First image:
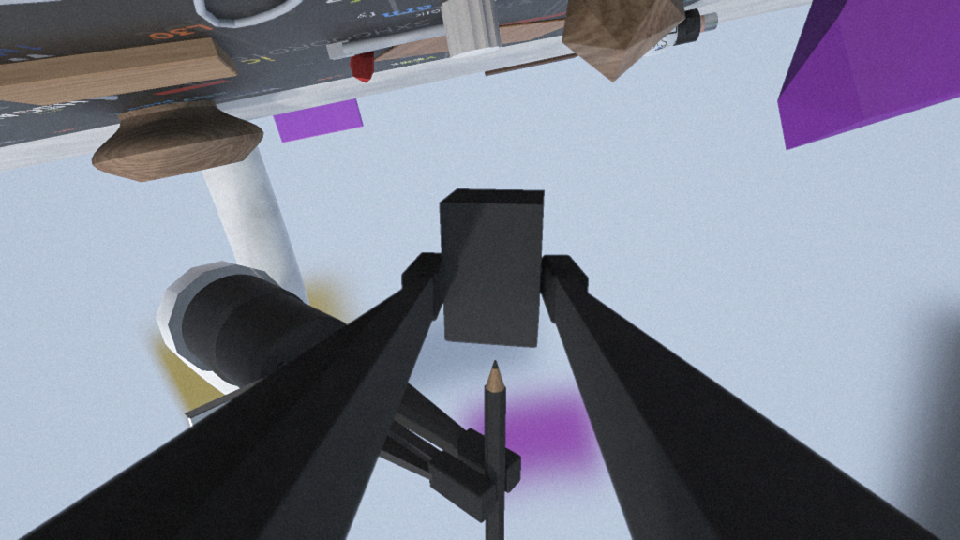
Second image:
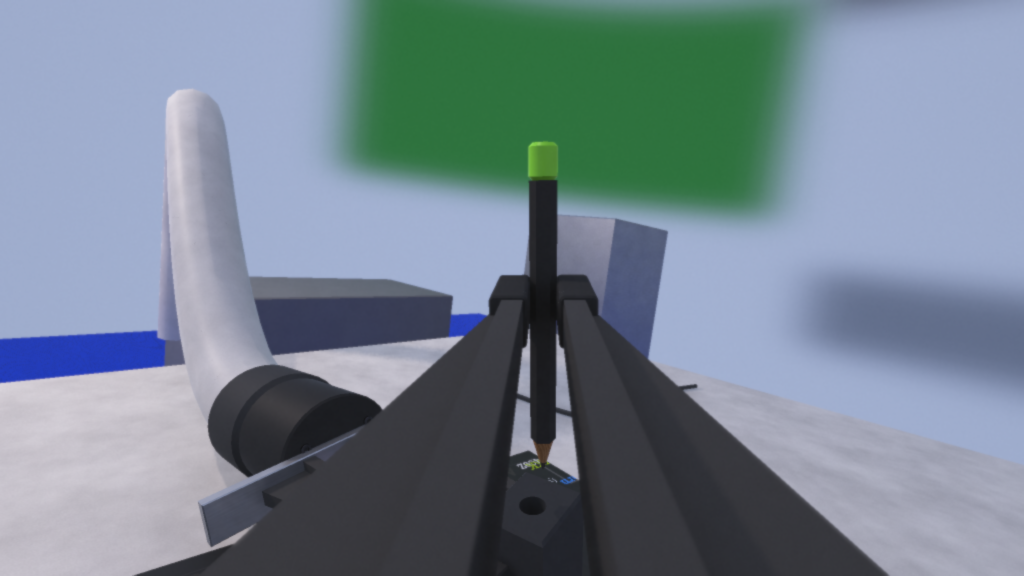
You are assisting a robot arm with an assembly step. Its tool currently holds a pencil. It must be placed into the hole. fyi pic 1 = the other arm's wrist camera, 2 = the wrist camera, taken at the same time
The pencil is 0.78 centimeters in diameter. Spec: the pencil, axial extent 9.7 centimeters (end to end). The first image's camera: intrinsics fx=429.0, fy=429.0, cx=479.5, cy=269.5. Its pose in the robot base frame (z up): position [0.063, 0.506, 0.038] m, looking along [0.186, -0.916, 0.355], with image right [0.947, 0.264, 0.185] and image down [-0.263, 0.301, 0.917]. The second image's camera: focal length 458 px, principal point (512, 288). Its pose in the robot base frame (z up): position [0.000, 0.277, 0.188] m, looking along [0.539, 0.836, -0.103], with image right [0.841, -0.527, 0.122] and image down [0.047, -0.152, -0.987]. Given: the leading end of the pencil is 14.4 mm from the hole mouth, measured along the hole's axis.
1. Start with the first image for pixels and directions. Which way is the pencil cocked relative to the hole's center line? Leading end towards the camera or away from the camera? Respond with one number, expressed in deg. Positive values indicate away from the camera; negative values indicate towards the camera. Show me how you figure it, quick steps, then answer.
Leading end at (495, 360)
50 mm back along its center line: (494, 474)
If it were straight, that would be at (494, 474)
The difference has a component of 0.0 px towards the camera
At about 2.08 px/mm, that's 0.0 / 2.08 = 0.0 mm
Its rear end leans asin(0.0 / 50) = 0° that way
=> 0
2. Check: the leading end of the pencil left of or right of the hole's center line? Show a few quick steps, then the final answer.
Leading end at (495, 360), hole at (491, 327)
Gap along the axis ≈ 14.4 mm
Pushed straight in, it lands at (495, 322)
Its miss has a component of 3.6 px right
Scale that way ≈ 3.08 px/mm
Offset = 3.6 / 3.08 = 1.2 mm
=> Right
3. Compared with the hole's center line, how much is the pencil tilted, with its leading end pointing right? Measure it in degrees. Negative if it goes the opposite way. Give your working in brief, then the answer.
Leading end at (495, 360)
50 mm back along its center line: (494, 474)
If it were straight, that would be at (494, 474)
The difference has a component of 0.0 px left
At about 2.63 px/mm, that's 0.0 / 2.63 = 0.0 mm
Its rear end leans asin(0.0 / 50) = 0° that way
=> 0
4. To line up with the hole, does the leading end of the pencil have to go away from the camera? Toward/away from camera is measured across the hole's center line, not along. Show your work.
The first image: leading end at (495, 360), hole at (491, 327)
The second image: leading end at (543, 468), hole at (532, 505)
Let g be the gap along the axis, d the offset away from the first image's camera, and s the offset to the right in the first image
s ≈ 1.2 mm
In the first image it looks 11.2 mm out along the axis: 0.89 g - 0.46 d = 11.2
In the second image it looks 3.3 mm across the axis (right is positive): 0.78 d + 0.63 s = 3.3
Solving: g = 14.3 mm, d = 3.3 mm
=> No
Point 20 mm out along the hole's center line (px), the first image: (491, 380)
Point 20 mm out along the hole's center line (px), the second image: (532, 449)
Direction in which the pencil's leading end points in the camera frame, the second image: [0.01, 0.98, 0.22]
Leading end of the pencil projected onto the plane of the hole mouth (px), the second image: (543, 508)
